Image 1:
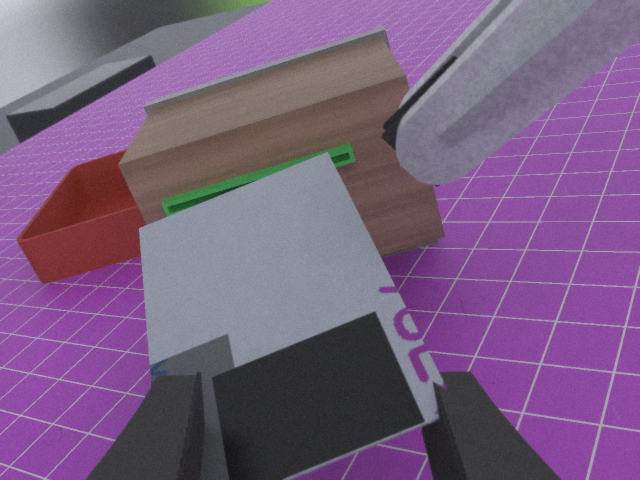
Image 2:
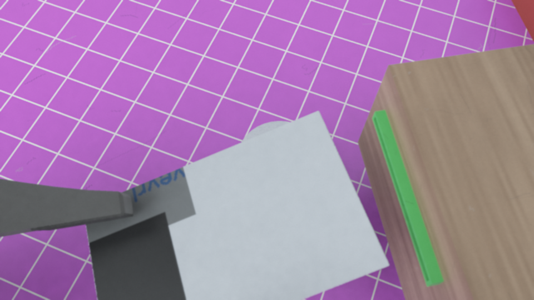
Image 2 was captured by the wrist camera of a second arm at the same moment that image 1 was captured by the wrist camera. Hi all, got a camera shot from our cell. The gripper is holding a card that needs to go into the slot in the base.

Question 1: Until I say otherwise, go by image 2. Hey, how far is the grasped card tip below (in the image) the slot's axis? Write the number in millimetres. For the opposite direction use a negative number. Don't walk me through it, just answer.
-5.8

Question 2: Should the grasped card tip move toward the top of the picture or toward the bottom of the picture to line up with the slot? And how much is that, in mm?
Down, 5.8 mm

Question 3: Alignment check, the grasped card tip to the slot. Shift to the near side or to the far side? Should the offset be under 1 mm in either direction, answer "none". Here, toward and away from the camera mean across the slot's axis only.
Far side

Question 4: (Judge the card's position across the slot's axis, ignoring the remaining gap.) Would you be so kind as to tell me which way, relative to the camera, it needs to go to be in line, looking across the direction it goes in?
Away from the camera

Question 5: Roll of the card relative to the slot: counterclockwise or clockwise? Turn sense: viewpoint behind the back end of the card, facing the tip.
Counterclockwise

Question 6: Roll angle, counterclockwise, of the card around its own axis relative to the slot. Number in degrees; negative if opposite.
2

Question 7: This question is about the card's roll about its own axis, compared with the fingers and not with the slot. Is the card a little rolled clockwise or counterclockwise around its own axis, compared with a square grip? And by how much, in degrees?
Counterclockwise, 18°

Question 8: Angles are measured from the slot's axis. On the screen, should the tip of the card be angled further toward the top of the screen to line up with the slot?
No

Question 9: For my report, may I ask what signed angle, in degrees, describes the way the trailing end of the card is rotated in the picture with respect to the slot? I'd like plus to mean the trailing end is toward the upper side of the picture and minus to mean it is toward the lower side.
-12°

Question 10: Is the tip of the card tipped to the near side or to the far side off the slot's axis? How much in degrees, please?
Near side, 10°

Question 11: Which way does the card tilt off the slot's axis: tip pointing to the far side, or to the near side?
Near side
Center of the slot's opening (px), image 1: (257, 183)
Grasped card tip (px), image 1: (233, 190)
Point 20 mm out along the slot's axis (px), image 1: (255, 212)
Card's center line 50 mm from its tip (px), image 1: (269, 322)
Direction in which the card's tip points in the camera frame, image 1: [-0.24, -0.61, 0.76]
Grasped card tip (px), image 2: (351, 181)
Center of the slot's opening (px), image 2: (399, 192)
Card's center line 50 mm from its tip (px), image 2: (200, 242)
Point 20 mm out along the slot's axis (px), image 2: (337, 203)
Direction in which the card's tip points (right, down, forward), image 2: [0.92, -0.38, -0.06]
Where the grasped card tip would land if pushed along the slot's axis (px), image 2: (400, 173)
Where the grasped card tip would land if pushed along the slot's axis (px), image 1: (237, 169)
